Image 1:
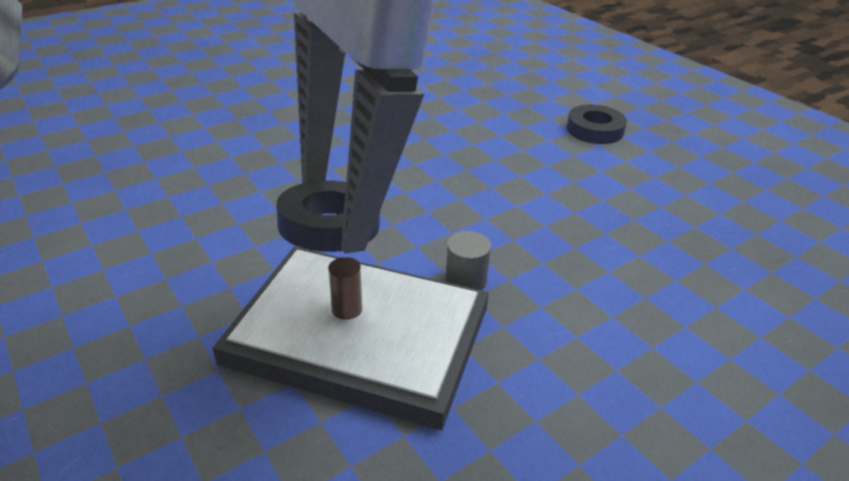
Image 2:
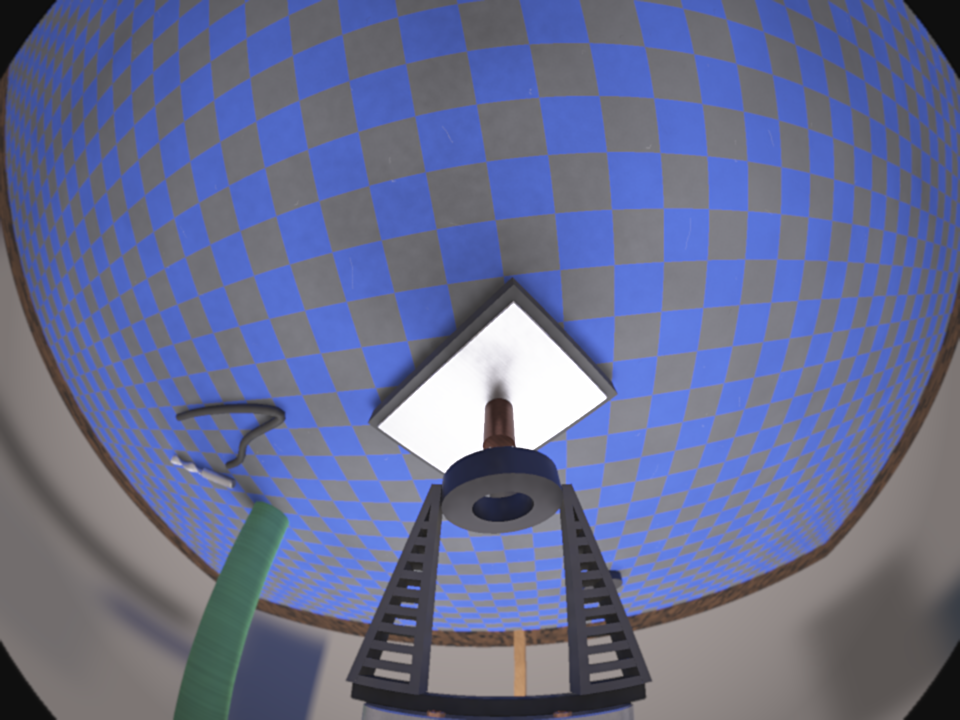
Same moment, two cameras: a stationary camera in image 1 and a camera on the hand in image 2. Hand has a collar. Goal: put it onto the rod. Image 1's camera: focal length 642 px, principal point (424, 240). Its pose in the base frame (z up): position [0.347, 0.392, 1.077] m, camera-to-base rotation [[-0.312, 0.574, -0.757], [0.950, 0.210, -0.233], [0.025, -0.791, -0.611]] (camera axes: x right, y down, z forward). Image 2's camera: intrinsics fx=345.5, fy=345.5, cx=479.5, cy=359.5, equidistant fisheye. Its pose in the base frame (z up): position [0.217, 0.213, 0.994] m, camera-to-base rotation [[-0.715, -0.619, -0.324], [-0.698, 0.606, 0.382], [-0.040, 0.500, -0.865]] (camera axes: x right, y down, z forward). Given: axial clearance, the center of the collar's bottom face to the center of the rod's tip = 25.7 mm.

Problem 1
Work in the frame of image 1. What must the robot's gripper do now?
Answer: Swing the collar's rear end 4° left and 7° to the near side, pivoting on its leading end. Move the collar 5.5 mm right. Then push it straight on.
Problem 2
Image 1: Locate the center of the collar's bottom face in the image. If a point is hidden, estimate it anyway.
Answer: (329, 225)
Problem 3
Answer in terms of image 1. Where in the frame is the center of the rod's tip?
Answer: (344, 267)
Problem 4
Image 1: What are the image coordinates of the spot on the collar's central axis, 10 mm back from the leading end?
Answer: (329, 205)
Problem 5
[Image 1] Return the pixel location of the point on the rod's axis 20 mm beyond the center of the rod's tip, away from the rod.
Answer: (342, 233)
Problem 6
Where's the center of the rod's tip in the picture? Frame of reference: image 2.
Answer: (499, 446)
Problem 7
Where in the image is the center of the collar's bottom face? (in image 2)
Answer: (500, 482)
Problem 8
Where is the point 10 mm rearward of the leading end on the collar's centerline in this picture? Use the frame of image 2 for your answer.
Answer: (502, 504)
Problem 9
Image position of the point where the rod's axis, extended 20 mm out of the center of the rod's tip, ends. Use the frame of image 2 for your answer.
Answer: (499, 480)
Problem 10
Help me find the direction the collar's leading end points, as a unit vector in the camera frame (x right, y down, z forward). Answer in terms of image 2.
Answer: [-0.05, -0.58, 0.81]
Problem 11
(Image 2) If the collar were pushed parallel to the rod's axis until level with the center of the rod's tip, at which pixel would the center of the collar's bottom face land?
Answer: (500, 437)
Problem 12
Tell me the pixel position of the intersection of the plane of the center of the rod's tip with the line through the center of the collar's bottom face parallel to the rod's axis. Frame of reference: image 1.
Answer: (332, 270)
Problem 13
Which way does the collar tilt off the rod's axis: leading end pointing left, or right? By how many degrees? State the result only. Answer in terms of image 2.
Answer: 5° left
